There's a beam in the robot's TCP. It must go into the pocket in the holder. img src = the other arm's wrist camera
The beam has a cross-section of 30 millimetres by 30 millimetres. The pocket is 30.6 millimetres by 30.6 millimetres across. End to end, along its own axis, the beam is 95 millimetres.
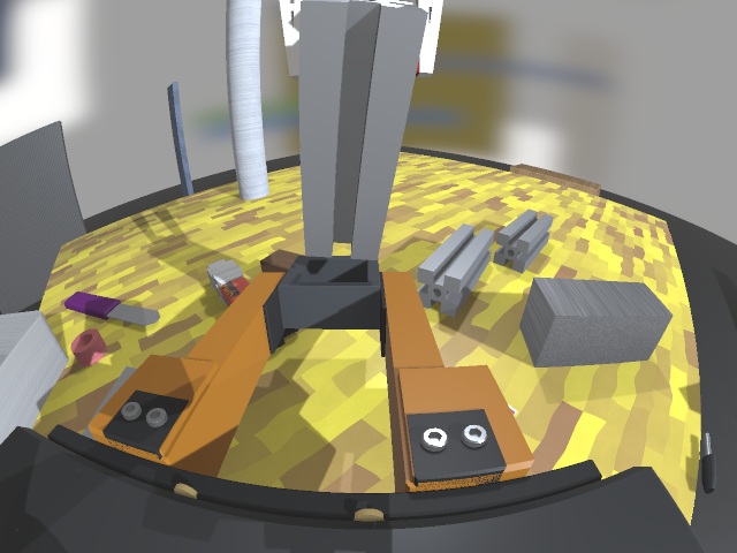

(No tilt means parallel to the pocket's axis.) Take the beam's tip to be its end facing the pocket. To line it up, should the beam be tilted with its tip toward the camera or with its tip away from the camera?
Tilt it 33.1° with its tip toward the camera.

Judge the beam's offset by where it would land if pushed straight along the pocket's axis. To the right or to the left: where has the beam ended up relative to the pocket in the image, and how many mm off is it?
To the right, 4.0 mm

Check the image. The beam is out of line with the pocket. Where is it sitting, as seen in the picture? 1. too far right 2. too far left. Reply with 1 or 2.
1

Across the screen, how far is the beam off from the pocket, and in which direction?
4.0 mm to the right

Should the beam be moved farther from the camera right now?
Yes

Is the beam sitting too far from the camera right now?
No

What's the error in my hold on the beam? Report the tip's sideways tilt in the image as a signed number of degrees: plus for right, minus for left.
-3.3°
